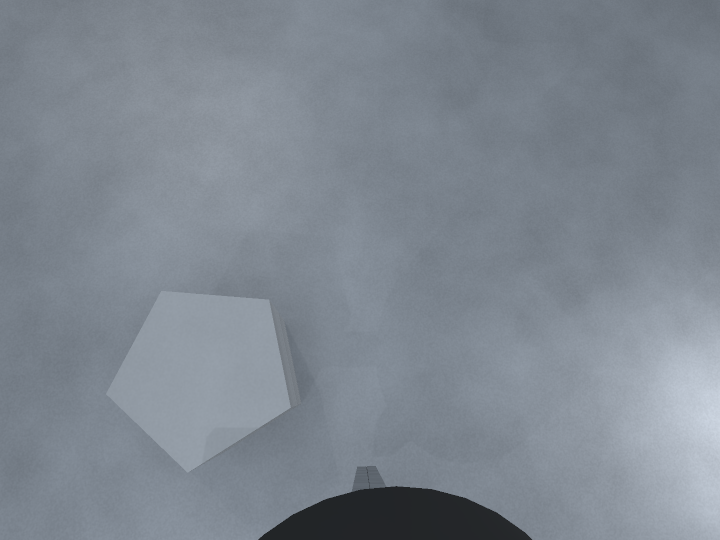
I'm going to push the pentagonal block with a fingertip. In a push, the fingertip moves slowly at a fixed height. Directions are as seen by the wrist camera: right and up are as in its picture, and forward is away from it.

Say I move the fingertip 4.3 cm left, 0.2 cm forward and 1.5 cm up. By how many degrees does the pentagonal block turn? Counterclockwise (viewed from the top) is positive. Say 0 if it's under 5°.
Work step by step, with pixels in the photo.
The push goes from [366, 479] to [233, 431].
In the photo, it goes mostly left.
The center of mass is at [221, 373].
The push's line passes below the center of mass.
Pushing left, below the center of mass, turns it clockwise.
Answer: -17
